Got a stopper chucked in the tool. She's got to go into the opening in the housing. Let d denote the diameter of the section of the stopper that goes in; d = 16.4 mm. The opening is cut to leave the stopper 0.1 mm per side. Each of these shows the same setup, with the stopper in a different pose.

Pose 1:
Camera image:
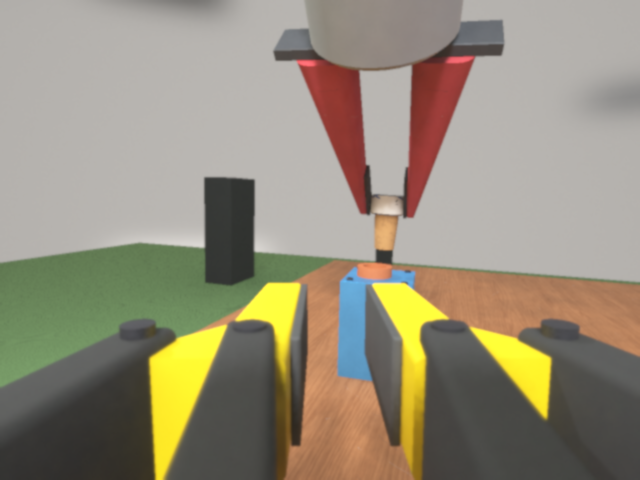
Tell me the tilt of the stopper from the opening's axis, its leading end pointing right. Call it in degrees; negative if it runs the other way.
-2
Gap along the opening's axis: 13 mm

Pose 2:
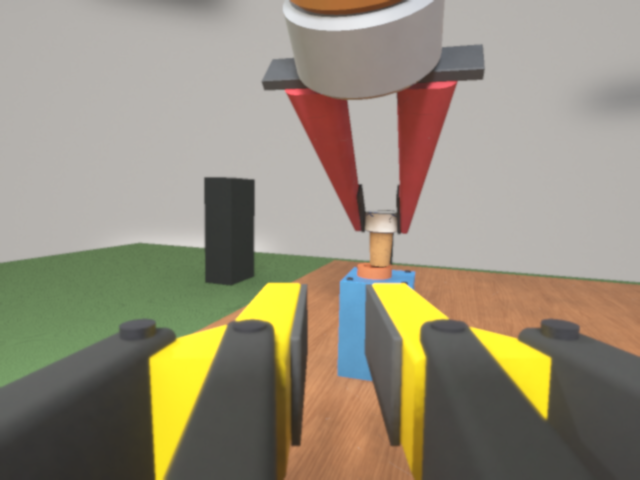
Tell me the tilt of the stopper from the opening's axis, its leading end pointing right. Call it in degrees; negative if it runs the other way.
0
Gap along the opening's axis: 1 mm

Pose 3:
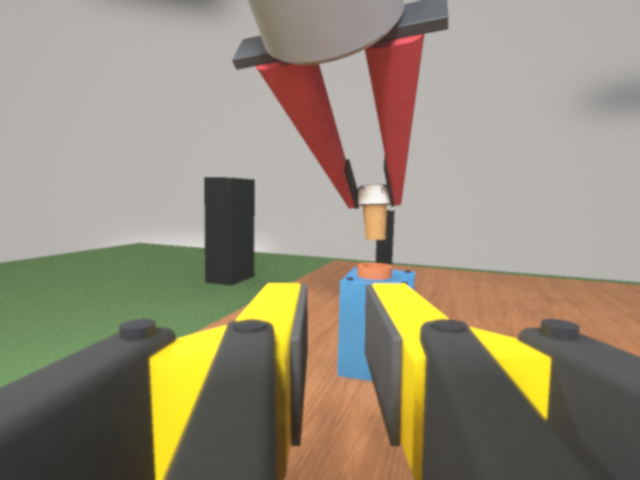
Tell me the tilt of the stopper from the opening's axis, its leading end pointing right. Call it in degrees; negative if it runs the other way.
4
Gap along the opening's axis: 19 mm

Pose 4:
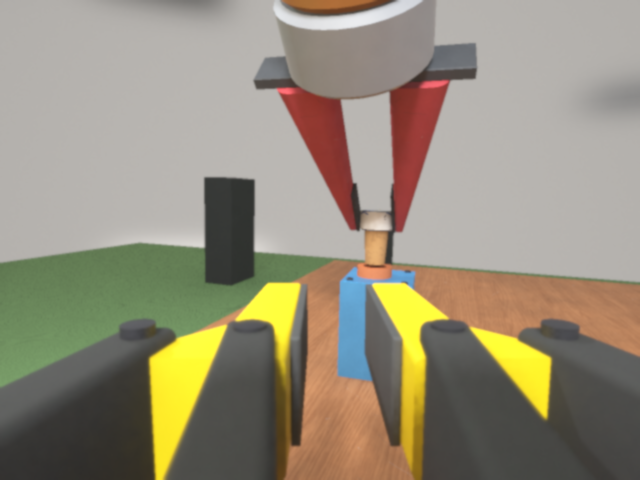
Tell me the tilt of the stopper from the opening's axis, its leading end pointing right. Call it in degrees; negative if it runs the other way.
0
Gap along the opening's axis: 2 mm

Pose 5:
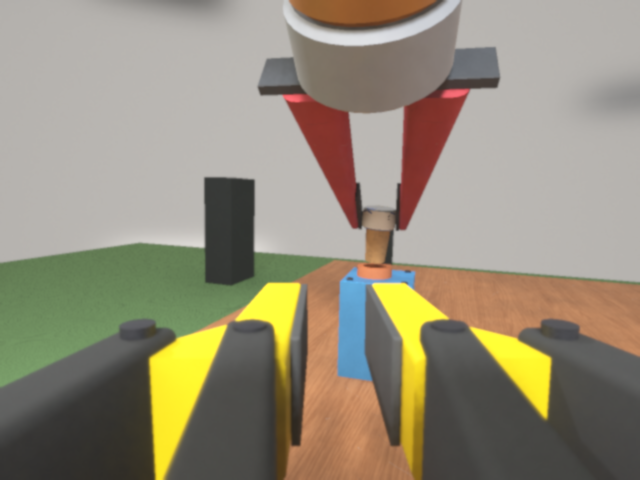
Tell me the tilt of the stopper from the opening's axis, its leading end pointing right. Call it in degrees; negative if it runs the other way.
-3
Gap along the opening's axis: 4 mm

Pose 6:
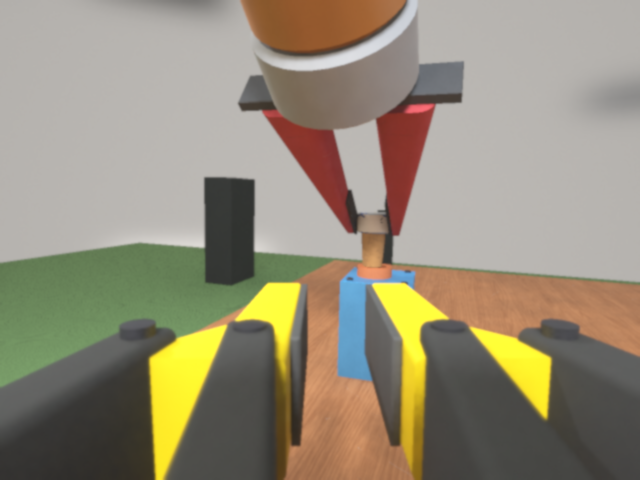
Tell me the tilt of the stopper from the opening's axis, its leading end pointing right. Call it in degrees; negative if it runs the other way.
0
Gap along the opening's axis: 0 mm

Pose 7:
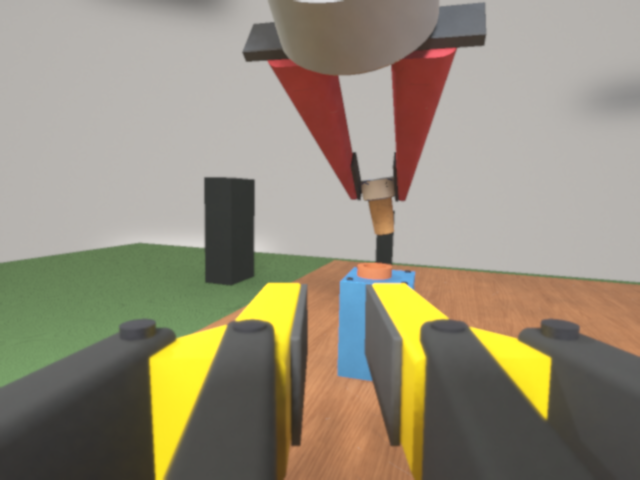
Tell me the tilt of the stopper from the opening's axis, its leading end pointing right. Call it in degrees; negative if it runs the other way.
10
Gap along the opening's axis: 25 mm
